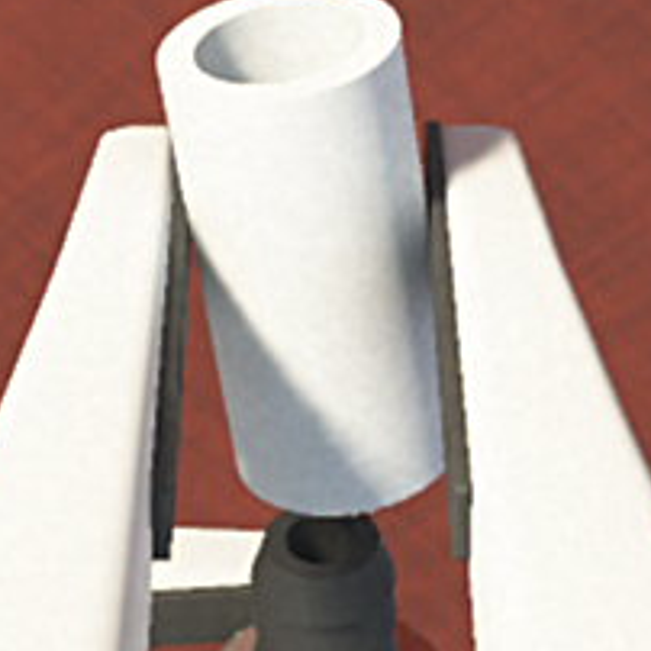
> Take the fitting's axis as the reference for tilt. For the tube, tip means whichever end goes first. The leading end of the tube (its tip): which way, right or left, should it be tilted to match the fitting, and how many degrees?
Left, 6.7°

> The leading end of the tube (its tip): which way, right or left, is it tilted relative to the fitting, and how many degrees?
Right, 6.7°

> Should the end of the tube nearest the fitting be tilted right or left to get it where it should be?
left

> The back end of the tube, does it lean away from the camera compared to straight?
Yes

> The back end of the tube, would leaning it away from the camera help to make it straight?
No

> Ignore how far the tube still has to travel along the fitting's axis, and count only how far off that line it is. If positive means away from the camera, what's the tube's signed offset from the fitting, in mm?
-1 mm

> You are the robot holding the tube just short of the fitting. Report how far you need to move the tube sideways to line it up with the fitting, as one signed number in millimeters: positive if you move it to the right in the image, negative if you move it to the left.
-2 mm
